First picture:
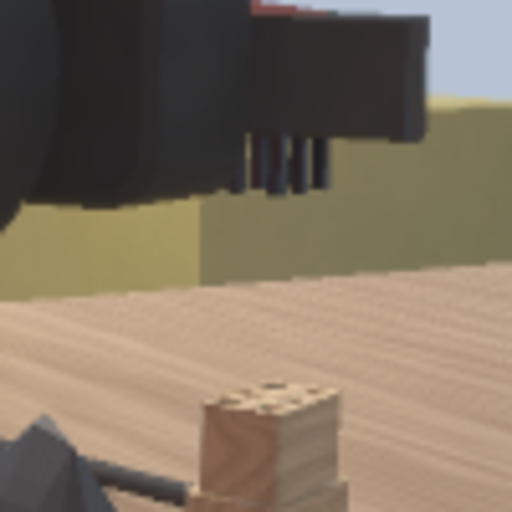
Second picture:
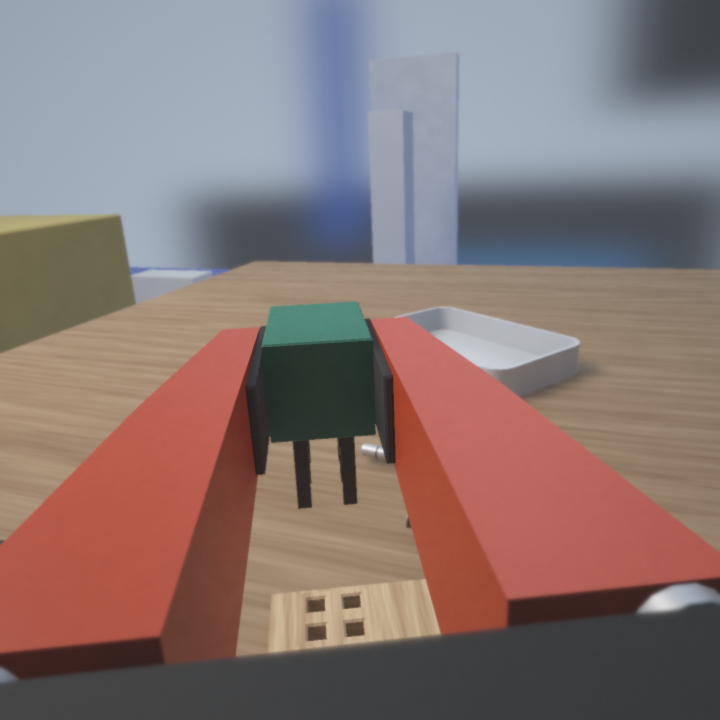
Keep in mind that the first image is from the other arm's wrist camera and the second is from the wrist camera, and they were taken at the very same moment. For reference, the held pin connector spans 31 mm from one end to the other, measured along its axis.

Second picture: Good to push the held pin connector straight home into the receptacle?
Yes. It's lined up and straight, so push it straight in.
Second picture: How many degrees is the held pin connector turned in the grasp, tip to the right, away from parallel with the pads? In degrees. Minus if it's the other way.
-1
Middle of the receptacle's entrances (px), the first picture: (271, 396)
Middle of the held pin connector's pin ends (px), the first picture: (278, 191)
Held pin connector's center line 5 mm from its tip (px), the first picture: (279, 162)
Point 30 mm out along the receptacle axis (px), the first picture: (276, 225)
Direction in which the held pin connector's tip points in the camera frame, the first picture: [-0.03, 1.00, 0.08]
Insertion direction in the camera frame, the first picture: [-0.02, 1.00, 0.08]
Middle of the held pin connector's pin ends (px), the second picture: (326, 479)
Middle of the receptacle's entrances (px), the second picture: (336, 629)
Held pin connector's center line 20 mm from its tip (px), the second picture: (319, 381)
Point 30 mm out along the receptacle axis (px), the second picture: (327, 506)
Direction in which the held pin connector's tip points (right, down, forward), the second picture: [0.04, 0.94, 0.33]
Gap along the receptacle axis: 36 mm
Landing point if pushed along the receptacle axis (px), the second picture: (336, 629)
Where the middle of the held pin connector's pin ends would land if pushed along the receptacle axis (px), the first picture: (272, 396)
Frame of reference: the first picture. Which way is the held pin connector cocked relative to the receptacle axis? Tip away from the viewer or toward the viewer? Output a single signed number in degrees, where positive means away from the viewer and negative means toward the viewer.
0
